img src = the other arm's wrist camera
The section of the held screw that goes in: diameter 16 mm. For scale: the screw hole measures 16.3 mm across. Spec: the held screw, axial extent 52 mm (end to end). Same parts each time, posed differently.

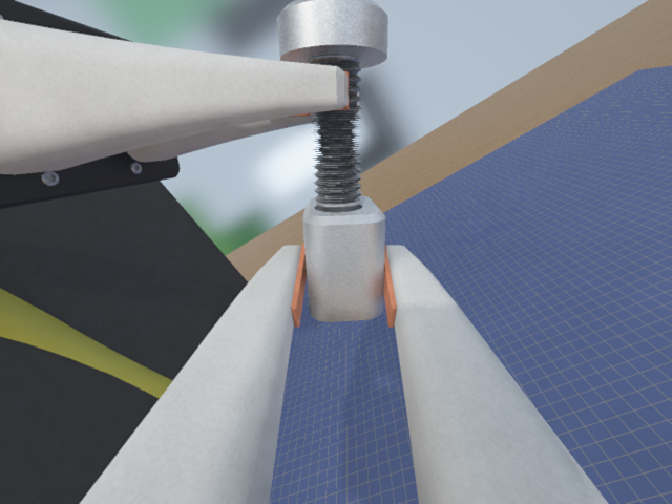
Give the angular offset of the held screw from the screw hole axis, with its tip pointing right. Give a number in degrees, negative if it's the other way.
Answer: 0

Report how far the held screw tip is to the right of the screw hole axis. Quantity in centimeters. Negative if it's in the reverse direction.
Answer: 0.0
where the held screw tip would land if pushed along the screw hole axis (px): [338, 206]
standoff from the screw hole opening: 0.1 cm

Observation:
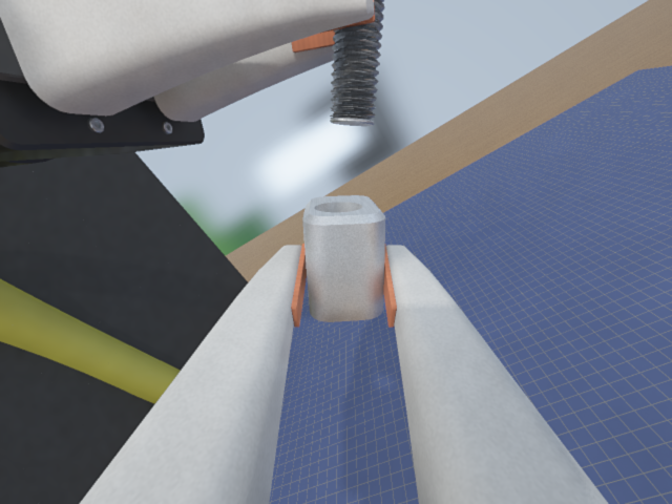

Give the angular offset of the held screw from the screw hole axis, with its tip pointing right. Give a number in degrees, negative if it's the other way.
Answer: -5

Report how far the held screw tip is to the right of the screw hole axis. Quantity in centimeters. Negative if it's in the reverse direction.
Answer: +0.5
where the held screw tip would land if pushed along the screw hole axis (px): [353, 199]
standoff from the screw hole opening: 2.6 cm

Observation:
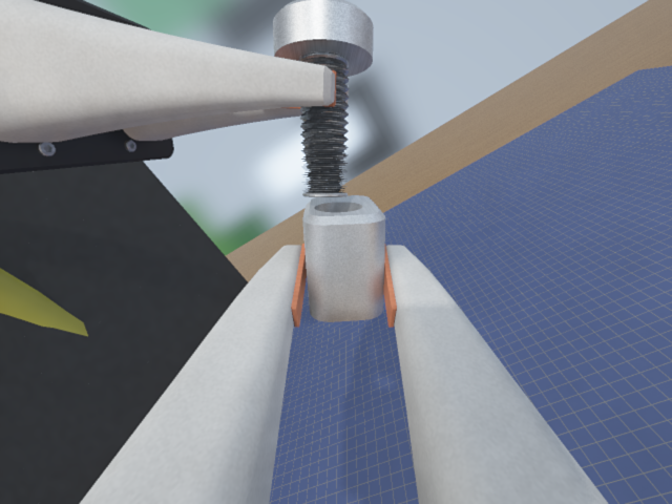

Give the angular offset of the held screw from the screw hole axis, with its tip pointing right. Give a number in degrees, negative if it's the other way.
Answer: -2

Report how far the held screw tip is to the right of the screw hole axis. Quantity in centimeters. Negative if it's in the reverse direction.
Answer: -0.4
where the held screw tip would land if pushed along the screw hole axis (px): [325, 205]
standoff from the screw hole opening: 0.3 cm

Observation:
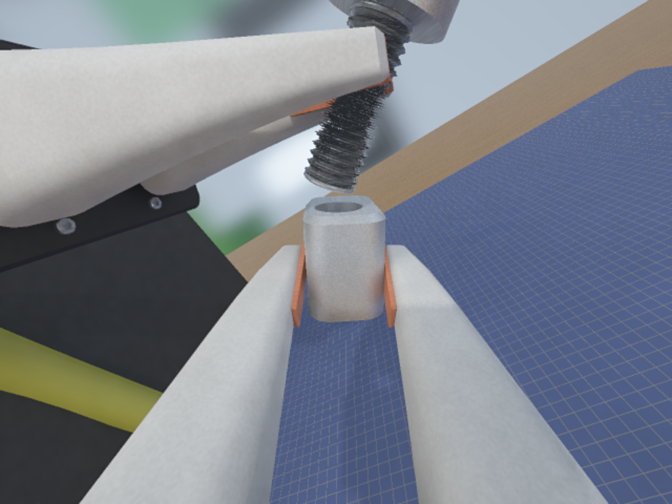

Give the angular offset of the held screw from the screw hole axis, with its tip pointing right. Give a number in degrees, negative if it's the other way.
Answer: -20

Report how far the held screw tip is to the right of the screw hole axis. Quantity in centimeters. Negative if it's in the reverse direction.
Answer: -0.3
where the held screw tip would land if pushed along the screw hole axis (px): [330, 215]
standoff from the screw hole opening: 0.9 cm

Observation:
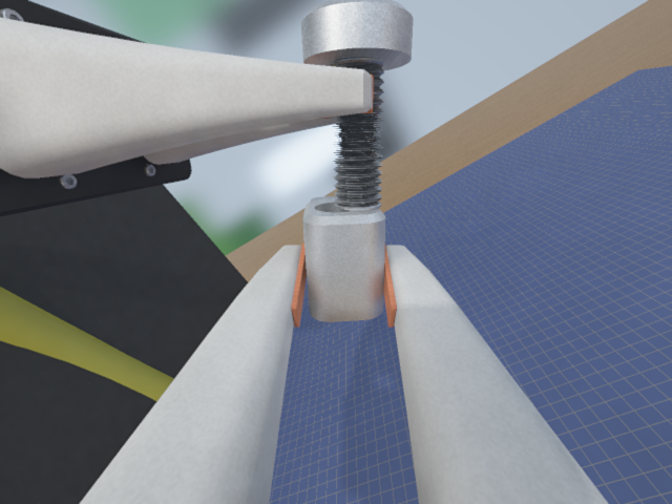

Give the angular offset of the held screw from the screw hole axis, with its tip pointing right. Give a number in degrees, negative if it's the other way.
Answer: 0

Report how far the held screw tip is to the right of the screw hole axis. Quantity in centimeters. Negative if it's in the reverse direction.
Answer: +0.7
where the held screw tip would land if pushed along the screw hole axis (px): [358, 206]
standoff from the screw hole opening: 0.0 cm

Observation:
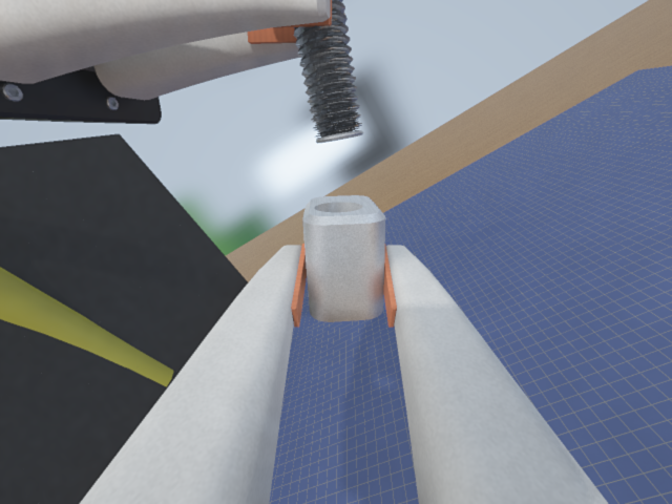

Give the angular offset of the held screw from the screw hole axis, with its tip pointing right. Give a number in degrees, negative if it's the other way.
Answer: +9

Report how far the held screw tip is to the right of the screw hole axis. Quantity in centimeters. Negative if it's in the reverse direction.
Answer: +0.1
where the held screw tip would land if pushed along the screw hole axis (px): [341, 205]
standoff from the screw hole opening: 2.1 cm

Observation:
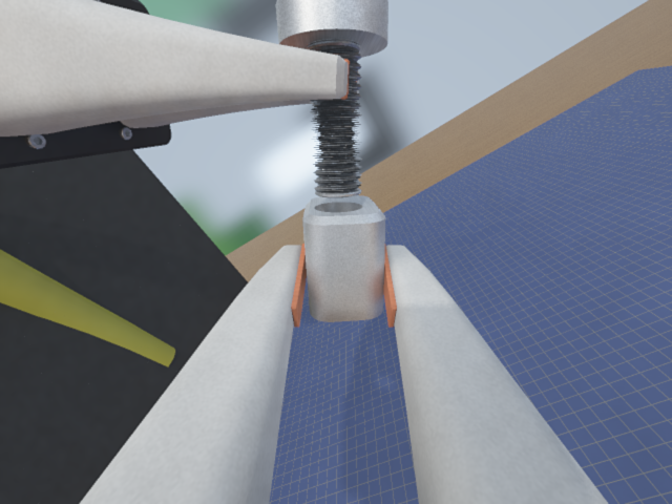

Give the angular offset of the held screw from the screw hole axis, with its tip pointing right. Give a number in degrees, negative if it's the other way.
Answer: 0

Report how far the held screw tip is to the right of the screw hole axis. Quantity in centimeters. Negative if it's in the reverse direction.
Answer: 0.0
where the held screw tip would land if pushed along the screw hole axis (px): [338, 206]
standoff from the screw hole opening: 0.4 cm

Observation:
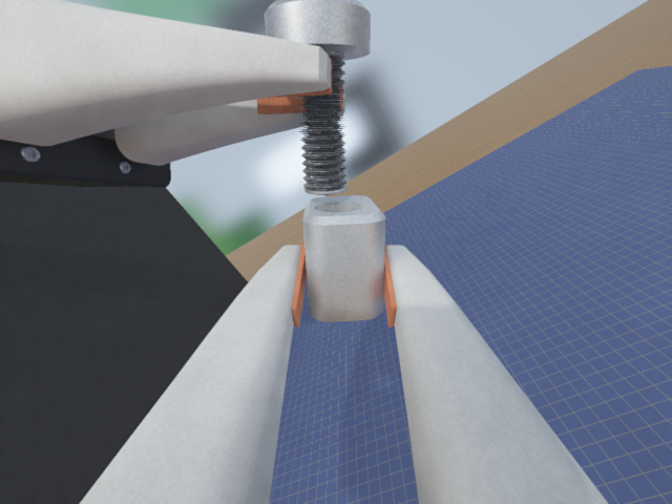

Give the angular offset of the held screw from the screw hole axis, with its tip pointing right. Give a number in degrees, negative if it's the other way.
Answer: 0

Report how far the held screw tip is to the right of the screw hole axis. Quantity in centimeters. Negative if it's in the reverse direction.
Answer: -0.4
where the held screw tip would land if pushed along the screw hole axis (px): [326, 201]
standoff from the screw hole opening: 0.4 cm
